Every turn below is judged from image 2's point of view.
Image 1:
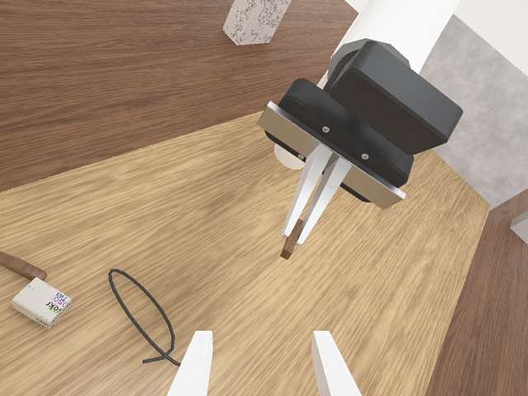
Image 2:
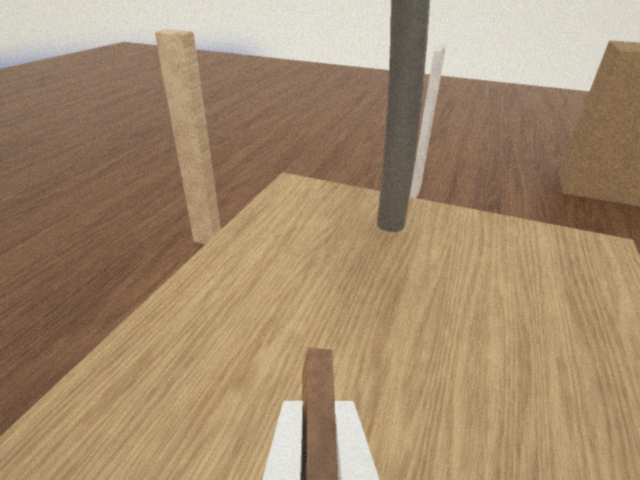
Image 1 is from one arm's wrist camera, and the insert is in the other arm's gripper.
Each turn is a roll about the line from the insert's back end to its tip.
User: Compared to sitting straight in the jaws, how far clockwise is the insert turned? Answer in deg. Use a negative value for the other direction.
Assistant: 9

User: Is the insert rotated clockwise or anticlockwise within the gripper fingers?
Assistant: Clockwise

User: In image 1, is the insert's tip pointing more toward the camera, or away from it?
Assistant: Toward
